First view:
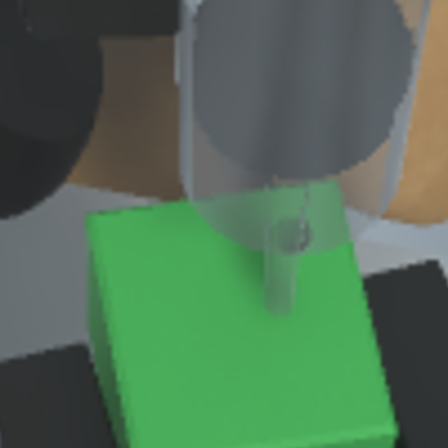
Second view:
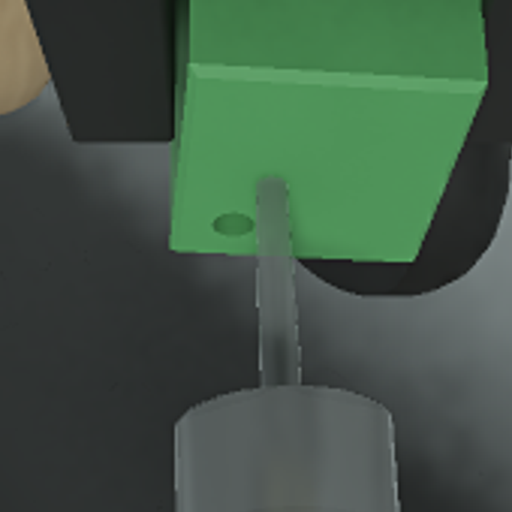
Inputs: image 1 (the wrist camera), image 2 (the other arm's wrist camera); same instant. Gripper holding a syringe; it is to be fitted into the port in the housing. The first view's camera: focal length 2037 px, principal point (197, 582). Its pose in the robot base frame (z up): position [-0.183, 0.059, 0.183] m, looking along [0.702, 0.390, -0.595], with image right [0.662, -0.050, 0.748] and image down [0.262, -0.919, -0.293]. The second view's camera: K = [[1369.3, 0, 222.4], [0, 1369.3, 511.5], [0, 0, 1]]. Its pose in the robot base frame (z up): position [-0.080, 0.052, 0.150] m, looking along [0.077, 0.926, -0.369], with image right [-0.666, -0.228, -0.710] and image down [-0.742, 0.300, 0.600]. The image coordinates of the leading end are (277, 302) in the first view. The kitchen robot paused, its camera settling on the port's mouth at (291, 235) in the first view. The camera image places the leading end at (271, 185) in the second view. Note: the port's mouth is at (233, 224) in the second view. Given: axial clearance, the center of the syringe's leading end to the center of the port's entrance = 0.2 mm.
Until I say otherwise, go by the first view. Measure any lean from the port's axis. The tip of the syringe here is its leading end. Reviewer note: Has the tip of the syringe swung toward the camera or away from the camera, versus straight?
The tip has swung 2° toward the camera.
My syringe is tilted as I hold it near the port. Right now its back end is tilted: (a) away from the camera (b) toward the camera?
a
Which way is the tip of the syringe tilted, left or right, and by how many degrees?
Right, 3 degrees
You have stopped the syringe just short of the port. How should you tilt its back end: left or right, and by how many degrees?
Right, 3°
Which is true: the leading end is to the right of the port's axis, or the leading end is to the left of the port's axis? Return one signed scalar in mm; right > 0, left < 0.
-0.2
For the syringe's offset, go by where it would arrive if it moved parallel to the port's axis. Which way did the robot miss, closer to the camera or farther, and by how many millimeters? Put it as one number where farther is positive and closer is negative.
-7.3 mm
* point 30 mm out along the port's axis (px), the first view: (324, 50)
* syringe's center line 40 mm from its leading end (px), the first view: (300, 35)
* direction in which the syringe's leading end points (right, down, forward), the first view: [-0.01, 0.37, 0.93]
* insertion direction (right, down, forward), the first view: [-0.04, 0.33, 0.94]
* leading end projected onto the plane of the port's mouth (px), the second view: (271, 183)
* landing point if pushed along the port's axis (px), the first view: (277, 303)
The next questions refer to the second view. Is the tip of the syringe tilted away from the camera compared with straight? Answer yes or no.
no
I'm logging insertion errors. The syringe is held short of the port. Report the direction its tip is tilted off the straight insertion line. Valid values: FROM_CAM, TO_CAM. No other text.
TO_CAM
